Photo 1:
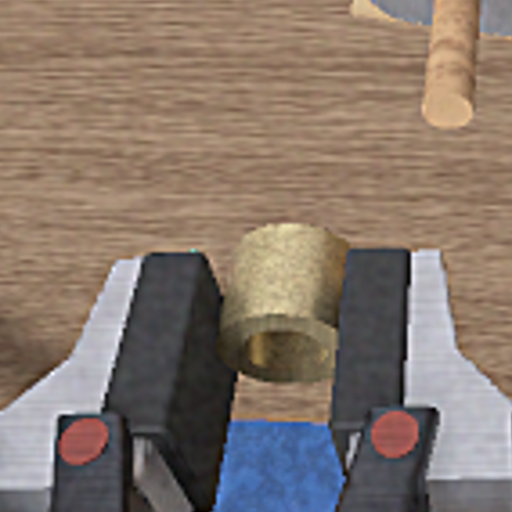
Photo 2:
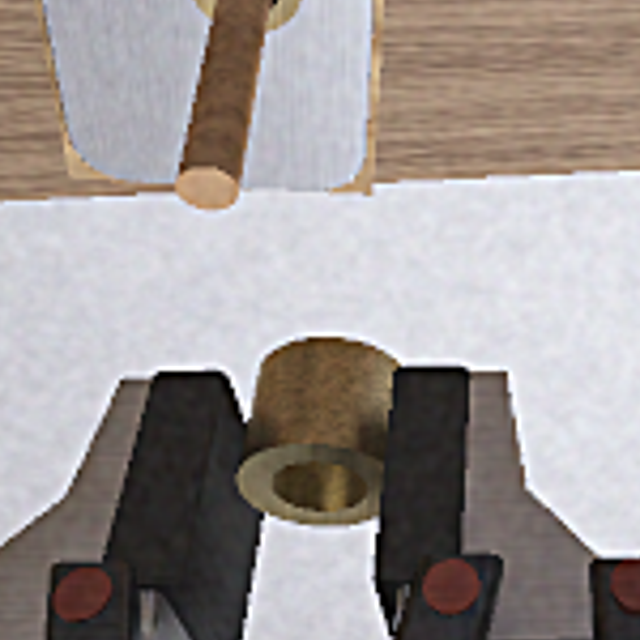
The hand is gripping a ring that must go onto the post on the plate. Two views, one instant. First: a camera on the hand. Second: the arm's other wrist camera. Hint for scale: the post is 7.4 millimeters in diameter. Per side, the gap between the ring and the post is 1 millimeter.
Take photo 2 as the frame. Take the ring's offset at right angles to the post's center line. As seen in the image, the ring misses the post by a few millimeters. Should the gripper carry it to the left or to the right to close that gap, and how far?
To the left, 16.4 mm
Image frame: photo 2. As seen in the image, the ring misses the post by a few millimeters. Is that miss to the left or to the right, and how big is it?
To the right, 16.4 mm
